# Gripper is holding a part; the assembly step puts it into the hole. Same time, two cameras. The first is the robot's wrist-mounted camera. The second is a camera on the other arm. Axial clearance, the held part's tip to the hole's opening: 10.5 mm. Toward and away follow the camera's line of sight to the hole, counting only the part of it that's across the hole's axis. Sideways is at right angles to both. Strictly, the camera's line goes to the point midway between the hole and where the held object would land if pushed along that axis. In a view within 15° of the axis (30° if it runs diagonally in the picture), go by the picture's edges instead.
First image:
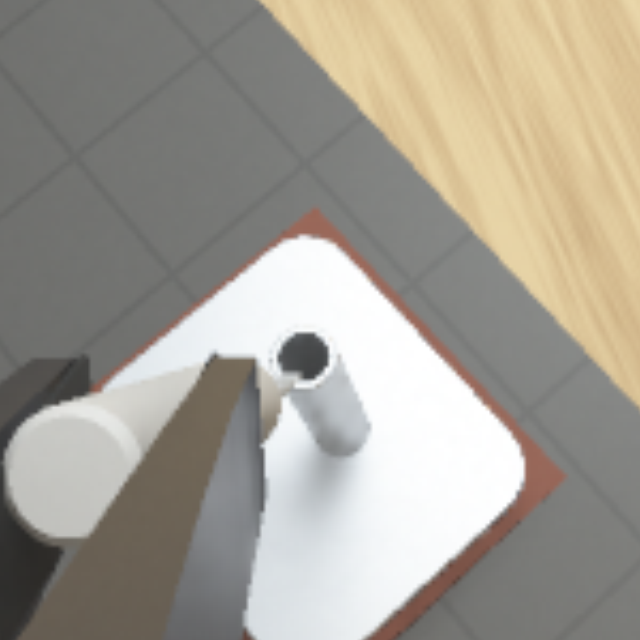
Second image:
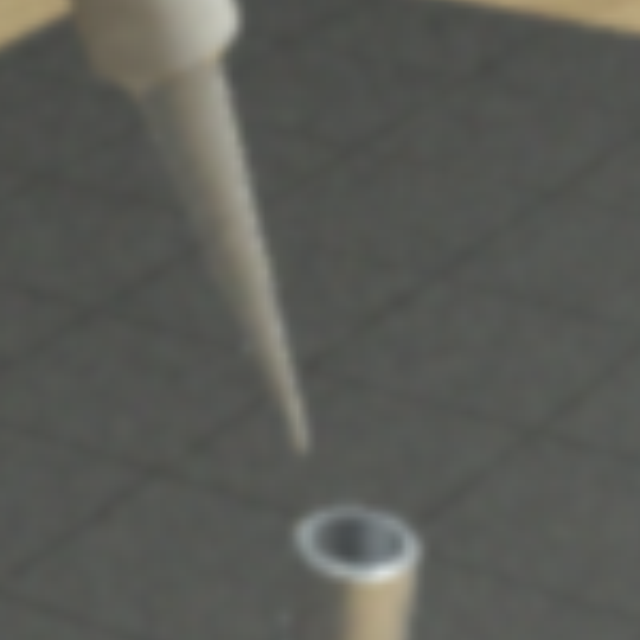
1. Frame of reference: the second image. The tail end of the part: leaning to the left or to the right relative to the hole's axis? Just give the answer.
left
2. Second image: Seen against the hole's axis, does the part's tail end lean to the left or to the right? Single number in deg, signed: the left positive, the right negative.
20
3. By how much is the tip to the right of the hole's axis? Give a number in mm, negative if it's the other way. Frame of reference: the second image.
-5.6
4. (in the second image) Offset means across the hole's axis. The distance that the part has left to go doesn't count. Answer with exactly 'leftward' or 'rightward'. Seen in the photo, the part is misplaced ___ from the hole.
leftward
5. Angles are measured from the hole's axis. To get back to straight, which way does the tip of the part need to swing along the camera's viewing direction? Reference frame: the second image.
Toward the camera
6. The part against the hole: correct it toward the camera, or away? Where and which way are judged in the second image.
away
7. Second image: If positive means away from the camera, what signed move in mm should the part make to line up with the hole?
+2.8 mm
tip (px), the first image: (295, 377)
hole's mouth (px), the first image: (303, 357)
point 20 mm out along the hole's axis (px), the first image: (282, 318)
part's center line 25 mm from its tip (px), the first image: (259, 393)
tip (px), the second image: (299, 446)
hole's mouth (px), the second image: (356, 540)
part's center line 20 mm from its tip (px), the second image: (234, 250)
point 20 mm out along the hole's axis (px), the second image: (377, 337)
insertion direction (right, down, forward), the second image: [-0.05, 0.87, 0.50]
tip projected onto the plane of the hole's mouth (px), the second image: (290, 551)
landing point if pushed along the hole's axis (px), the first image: (306, 395)
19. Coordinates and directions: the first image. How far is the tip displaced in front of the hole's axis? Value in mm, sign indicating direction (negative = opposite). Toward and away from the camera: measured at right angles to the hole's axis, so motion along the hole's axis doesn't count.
5.7
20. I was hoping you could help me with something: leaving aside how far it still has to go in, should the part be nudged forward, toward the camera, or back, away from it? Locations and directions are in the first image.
back
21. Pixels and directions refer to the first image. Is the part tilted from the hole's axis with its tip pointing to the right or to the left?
right
